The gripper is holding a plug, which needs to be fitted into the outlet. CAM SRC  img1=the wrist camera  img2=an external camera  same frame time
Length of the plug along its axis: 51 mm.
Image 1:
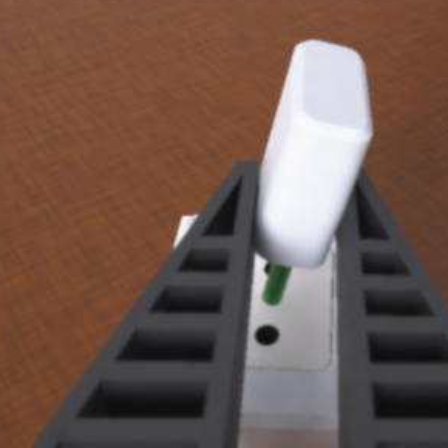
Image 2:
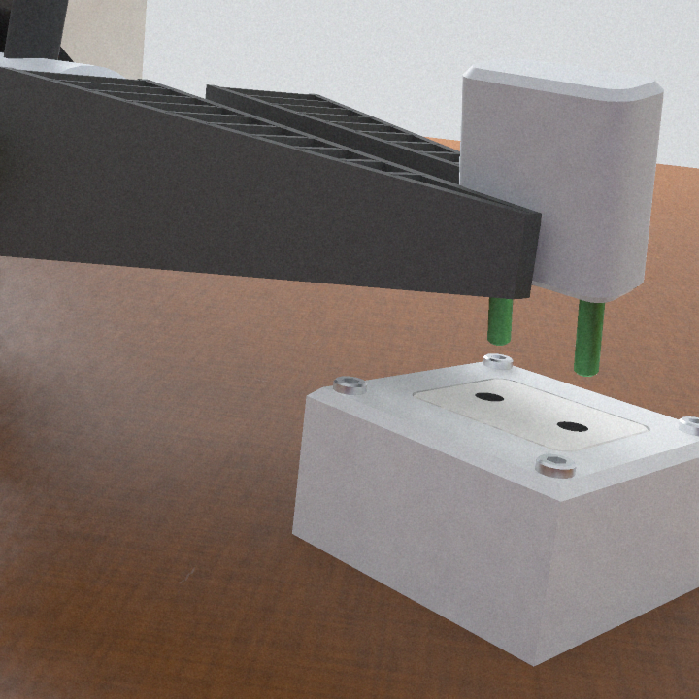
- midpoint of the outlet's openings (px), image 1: (271, 300)
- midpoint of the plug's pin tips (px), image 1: (273, 266)
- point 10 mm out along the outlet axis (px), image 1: (271, 270)
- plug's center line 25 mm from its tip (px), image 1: (300, 182)
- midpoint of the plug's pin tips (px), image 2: (541, 356)
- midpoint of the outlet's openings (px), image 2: (529, 411)
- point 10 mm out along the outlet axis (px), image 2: (537, 358)
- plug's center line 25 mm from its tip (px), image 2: (550, 224)
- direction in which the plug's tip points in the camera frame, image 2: [0.01, 0.91, 0.42]
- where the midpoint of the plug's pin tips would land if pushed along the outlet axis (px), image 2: (532, 412)
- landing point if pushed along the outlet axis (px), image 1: (272, 297)
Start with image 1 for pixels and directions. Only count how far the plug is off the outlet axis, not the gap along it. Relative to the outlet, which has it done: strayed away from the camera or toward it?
away
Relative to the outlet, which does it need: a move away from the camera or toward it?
toward
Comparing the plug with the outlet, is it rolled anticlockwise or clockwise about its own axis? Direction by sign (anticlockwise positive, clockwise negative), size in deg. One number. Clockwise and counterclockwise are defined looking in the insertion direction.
2
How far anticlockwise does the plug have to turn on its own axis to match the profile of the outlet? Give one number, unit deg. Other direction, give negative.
-2
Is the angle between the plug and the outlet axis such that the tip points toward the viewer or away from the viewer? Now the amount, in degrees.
toward, 2°
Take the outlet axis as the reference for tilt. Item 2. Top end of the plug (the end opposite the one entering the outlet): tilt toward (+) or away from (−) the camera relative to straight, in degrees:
-2°
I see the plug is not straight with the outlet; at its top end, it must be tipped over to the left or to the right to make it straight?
It must be tipped to the left.
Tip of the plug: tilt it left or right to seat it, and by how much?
Right by 12°
